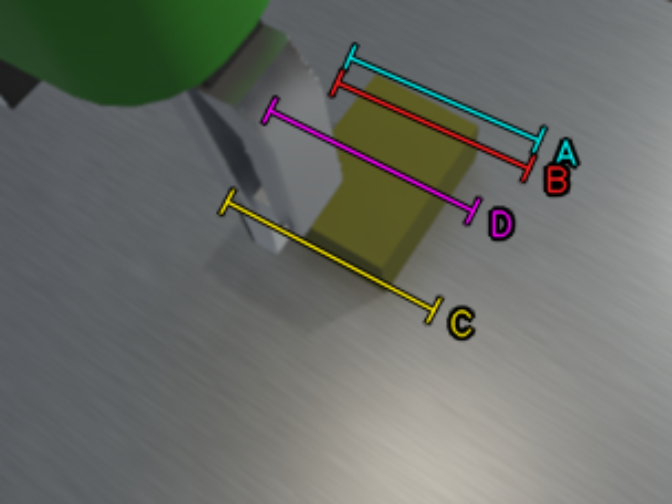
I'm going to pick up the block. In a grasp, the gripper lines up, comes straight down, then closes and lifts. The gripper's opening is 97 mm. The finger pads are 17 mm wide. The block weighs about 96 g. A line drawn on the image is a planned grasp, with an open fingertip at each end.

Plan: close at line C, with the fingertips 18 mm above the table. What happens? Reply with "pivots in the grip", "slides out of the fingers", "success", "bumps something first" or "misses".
success
